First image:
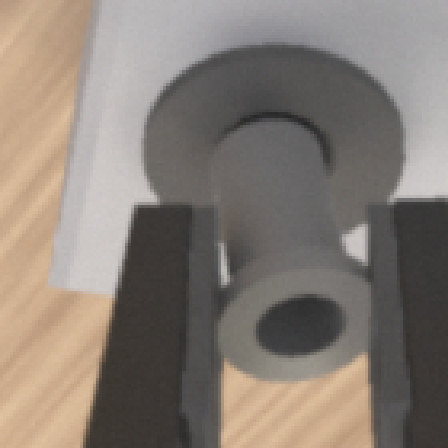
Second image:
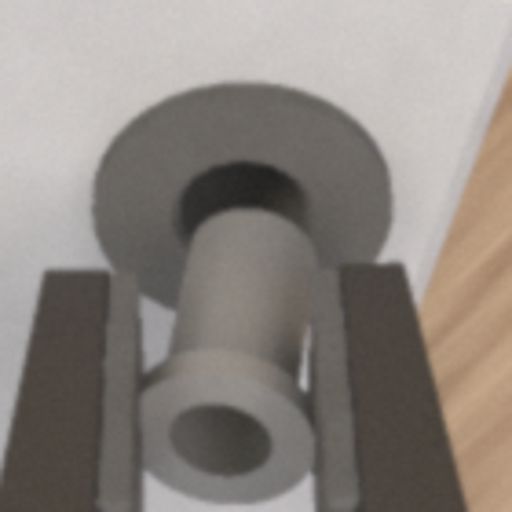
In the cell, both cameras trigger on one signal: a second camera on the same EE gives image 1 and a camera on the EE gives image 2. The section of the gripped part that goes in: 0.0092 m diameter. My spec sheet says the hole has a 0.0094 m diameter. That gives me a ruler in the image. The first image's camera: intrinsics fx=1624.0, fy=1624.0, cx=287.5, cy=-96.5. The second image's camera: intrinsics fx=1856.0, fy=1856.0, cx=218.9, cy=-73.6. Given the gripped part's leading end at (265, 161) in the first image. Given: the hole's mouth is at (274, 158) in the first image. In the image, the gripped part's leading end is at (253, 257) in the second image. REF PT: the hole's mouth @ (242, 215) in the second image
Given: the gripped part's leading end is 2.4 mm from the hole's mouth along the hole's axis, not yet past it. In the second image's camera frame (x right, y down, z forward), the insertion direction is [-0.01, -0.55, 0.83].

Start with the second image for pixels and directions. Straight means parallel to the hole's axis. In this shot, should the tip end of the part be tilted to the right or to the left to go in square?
It should be tilted to the left.
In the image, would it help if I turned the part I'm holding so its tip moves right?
No
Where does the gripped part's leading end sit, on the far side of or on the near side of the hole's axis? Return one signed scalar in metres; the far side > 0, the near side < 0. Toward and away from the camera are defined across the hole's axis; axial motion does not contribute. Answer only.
0.002
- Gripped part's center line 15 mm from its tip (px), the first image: (295, 302)
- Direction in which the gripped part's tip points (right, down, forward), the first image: [-0.16, -0.57, 0.80]
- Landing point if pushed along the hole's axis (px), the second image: (252, 235)
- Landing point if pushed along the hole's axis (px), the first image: (265, 141)
